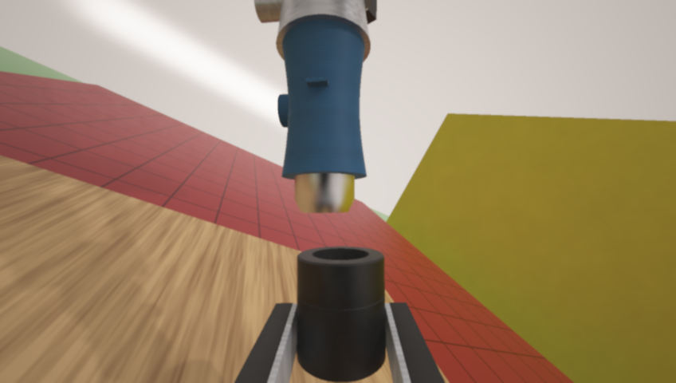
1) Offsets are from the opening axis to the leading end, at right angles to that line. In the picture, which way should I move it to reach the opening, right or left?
right
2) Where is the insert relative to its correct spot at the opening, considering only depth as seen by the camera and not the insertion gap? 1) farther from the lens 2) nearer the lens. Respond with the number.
2
